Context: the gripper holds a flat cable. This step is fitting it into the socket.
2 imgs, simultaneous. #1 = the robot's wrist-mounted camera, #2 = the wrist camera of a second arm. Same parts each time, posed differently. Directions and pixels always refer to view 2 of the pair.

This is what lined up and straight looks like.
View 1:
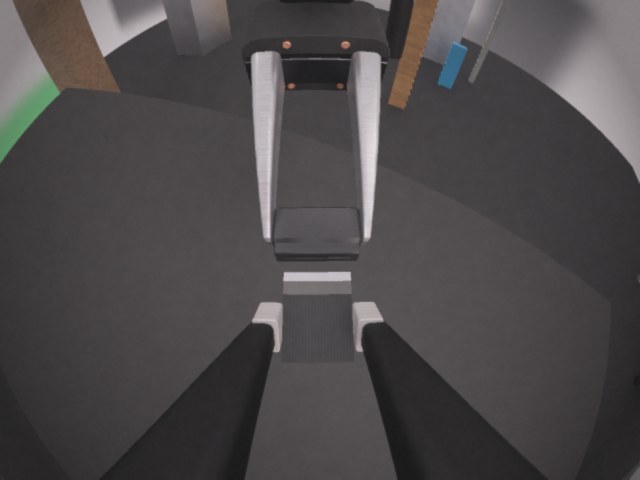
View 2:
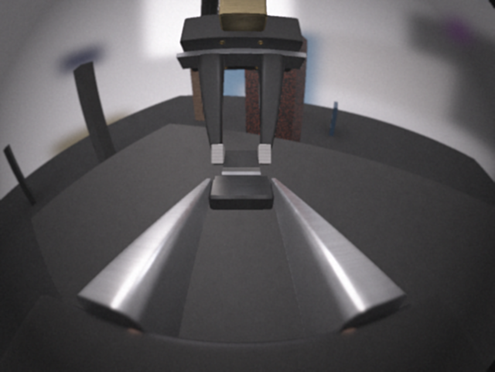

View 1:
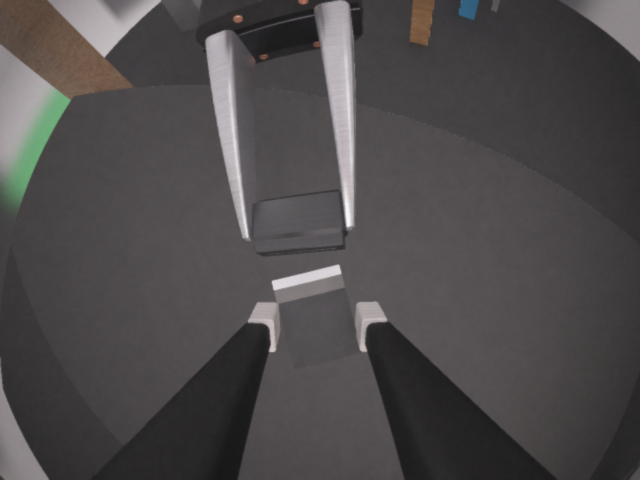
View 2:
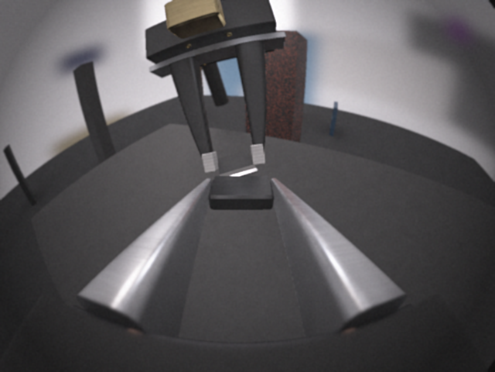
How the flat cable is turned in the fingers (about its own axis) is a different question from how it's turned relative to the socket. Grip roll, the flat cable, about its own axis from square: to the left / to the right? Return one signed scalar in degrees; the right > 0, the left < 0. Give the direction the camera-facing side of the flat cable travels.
0
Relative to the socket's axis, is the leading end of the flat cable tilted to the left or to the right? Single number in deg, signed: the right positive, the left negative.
11
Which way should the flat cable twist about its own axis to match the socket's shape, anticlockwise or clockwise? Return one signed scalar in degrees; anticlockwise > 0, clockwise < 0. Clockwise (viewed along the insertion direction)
12
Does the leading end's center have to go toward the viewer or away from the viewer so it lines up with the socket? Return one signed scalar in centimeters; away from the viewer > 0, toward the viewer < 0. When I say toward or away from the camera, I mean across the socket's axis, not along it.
-0.2
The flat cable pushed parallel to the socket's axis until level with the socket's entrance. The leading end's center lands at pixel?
[239, 183]

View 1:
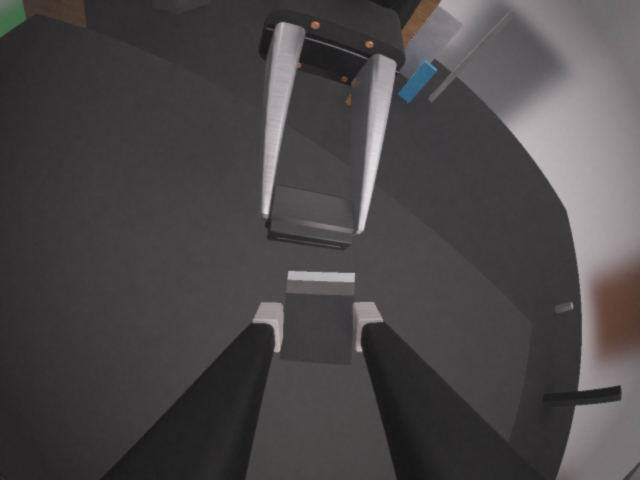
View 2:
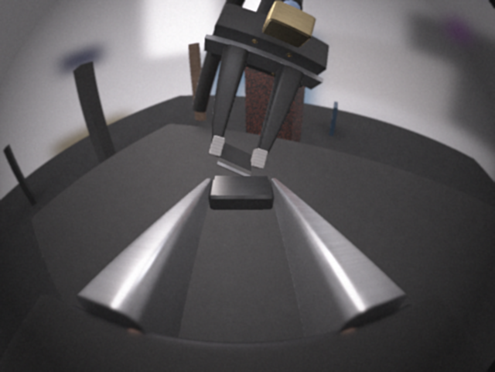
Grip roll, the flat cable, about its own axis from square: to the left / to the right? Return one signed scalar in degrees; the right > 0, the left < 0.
7
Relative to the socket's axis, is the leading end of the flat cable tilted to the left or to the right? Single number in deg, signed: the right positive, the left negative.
-4
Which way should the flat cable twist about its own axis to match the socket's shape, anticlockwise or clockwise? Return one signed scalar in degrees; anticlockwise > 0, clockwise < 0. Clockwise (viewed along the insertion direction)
-26
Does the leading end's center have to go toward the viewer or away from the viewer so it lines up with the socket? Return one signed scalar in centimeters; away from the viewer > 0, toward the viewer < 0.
-0.1
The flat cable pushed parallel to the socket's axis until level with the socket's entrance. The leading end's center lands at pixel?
[233, 182]

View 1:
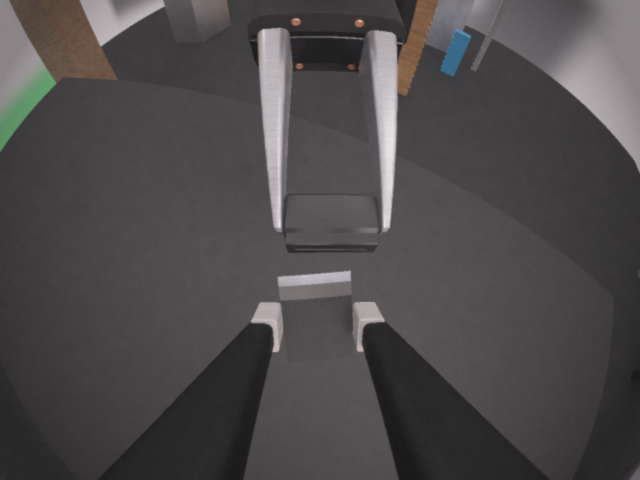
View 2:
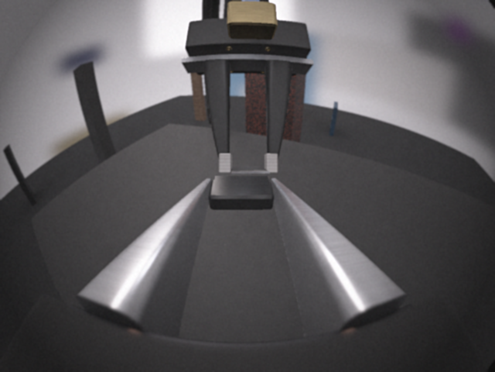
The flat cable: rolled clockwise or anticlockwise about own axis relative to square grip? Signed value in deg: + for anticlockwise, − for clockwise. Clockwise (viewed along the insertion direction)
-1
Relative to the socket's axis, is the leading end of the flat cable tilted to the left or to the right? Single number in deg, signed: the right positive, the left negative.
6
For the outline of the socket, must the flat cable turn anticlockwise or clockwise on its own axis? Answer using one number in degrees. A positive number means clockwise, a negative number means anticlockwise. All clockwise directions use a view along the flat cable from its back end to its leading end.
0
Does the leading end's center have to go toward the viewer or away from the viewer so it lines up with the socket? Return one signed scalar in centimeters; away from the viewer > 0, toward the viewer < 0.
-0.1
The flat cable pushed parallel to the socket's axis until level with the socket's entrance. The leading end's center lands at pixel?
[251, 181]

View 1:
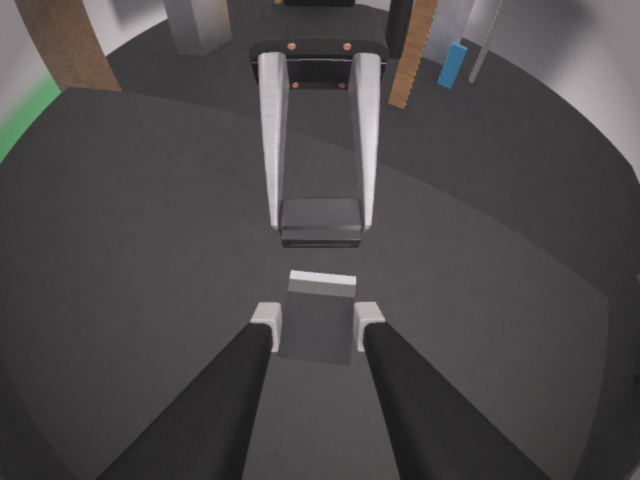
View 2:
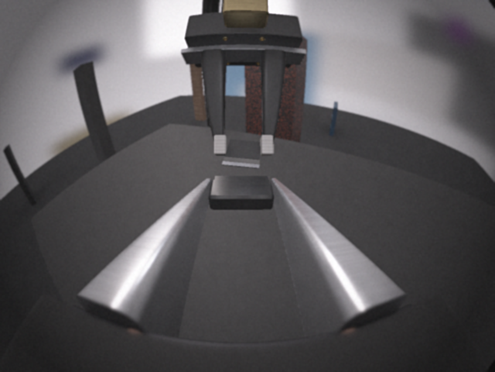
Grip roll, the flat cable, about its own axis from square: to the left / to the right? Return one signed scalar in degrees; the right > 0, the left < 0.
1
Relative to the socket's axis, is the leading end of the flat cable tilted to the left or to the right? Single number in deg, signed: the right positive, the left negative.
-7
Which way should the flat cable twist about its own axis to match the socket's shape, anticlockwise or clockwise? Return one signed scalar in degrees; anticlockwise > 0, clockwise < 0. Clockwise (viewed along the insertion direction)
-2
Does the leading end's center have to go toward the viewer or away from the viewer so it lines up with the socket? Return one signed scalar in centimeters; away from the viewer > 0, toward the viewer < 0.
0.2
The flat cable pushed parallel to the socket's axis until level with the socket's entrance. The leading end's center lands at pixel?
[240, 178]
